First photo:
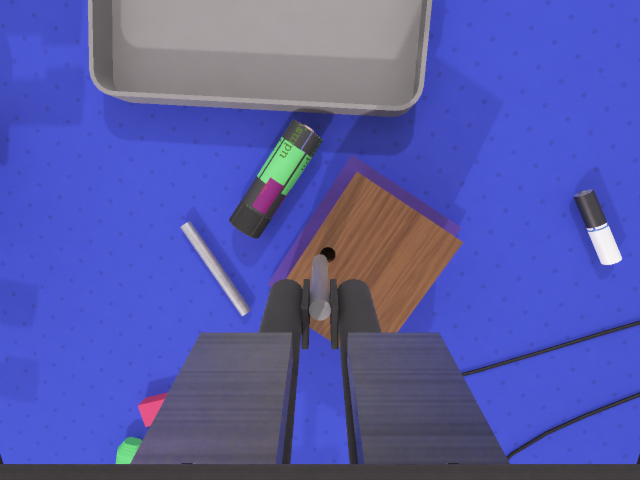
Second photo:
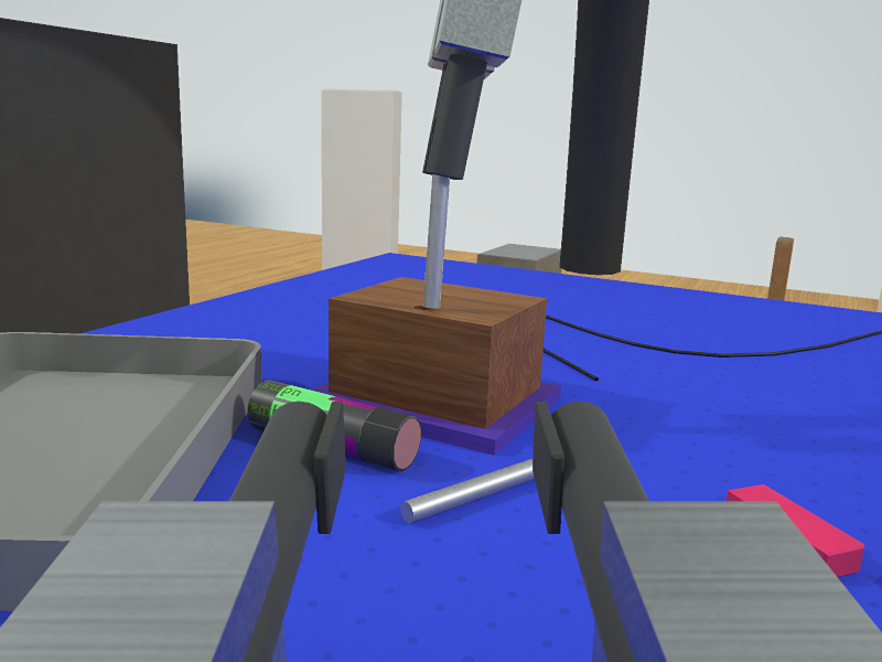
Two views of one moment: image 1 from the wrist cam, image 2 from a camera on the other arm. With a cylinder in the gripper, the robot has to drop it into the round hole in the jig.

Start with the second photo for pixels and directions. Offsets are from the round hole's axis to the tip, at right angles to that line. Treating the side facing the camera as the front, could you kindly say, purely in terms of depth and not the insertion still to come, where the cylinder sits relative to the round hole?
In front of it
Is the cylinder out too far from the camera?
No
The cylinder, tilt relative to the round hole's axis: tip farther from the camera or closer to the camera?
Closer
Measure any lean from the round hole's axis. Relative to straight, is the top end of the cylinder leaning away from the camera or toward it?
It leans 4 degrees away from the camera.
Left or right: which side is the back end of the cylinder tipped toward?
Right
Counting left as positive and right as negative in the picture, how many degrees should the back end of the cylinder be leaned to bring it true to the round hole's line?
2°
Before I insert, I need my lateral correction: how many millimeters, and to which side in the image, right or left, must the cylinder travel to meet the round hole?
3.4 mm, left
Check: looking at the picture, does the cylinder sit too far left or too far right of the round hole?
Too far right
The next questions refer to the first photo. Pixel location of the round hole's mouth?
[327, 254]
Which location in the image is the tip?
[319, 261]
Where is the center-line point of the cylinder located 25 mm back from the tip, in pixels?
[319, 275]
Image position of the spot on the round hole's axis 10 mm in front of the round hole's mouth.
[326, 258]
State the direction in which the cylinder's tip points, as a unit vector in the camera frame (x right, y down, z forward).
[0.00, -0.19, 0.98]
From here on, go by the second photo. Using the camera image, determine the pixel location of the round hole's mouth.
[423, 307]
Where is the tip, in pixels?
[431, 306]
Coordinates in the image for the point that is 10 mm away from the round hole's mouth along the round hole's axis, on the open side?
[424, 284]
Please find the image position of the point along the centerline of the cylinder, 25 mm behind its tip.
[435, 247]
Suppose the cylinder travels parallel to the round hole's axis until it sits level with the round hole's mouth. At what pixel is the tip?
[431, 309]
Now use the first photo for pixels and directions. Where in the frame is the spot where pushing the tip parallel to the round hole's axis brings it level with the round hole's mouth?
[320, 260]
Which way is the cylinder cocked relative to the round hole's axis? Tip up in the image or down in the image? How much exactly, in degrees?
2° up
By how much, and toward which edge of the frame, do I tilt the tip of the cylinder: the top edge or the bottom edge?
2° toward the bottom edge
